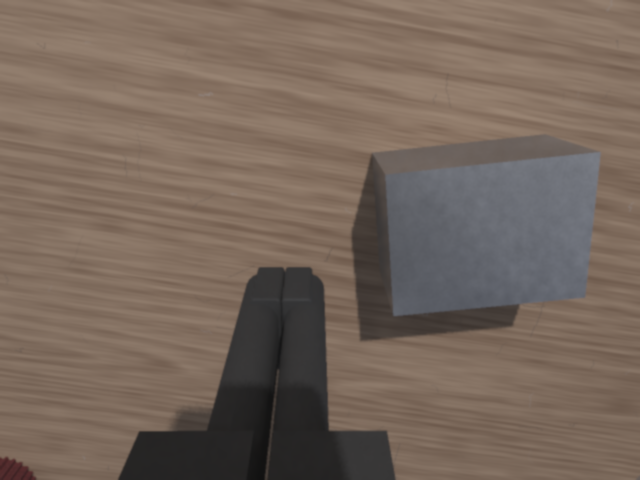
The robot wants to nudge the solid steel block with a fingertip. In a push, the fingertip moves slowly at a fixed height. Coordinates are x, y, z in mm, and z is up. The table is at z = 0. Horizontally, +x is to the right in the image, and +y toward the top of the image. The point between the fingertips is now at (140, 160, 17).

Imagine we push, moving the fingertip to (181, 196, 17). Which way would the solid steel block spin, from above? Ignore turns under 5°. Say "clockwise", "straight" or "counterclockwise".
clockwise

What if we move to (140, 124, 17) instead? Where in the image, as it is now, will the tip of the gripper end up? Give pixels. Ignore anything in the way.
(288, 386)
